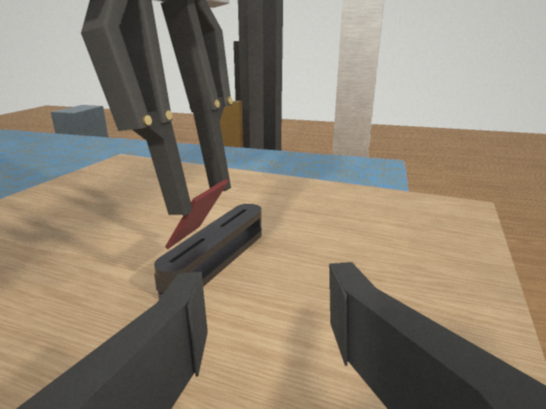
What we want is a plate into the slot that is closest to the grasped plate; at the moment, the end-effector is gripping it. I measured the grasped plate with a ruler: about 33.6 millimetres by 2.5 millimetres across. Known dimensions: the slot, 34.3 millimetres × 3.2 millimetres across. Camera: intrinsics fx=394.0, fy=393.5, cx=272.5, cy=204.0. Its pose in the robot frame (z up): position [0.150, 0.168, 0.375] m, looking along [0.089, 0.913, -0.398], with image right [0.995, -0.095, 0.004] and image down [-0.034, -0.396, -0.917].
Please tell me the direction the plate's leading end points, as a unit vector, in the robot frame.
[-0.47, 0.30, -0.83]
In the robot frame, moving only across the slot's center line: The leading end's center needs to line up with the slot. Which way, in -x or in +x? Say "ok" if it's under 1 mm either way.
+x
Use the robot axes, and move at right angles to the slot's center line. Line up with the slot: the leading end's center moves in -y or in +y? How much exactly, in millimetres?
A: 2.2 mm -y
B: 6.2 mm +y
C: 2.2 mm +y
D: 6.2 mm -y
A
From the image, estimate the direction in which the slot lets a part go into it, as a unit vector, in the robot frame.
[0.00, 0.00, -1.00]
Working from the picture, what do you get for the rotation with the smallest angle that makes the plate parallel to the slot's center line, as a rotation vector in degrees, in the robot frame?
[-18, -29, 0]
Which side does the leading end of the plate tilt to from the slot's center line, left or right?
left
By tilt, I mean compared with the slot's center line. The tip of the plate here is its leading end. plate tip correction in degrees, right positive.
25
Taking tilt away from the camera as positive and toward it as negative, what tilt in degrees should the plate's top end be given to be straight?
+24°
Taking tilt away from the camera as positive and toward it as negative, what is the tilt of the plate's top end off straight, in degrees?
-24°
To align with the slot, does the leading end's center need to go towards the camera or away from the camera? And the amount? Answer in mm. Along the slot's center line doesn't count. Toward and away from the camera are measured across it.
towards, 2.6 mm
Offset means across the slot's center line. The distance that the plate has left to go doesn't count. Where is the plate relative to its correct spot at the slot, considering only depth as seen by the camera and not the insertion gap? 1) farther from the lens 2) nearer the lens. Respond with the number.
1
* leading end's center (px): [183, 236]
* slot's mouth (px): [188, 249]
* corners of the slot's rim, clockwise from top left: [168, 261], [202, 238], [205, 239], [172, 262]
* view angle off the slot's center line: 61°
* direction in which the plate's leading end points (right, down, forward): [-0.50, 0.66, 0.56]
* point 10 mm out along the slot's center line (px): [186, 236]
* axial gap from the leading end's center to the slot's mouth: 8.6 mm
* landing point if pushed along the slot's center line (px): [184, 248]
